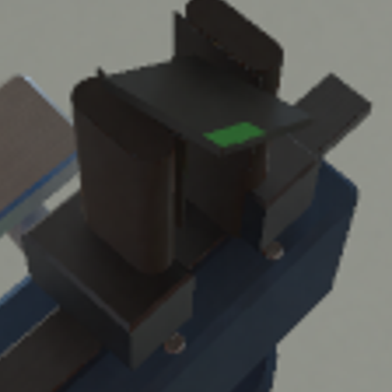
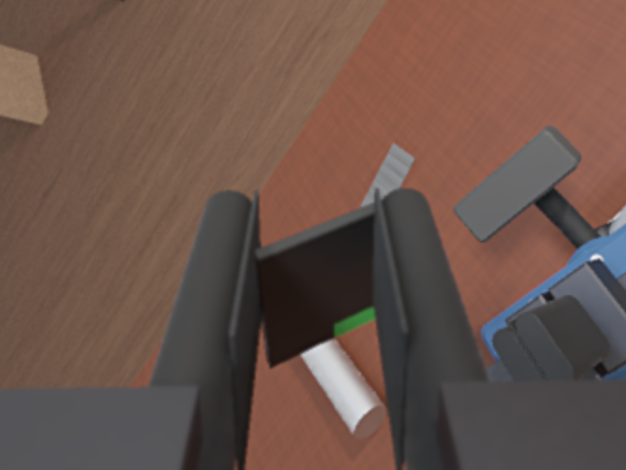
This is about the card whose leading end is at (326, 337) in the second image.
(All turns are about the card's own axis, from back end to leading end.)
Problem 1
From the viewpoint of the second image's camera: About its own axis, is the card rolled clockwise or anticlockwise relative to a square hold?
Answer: anticlockwise
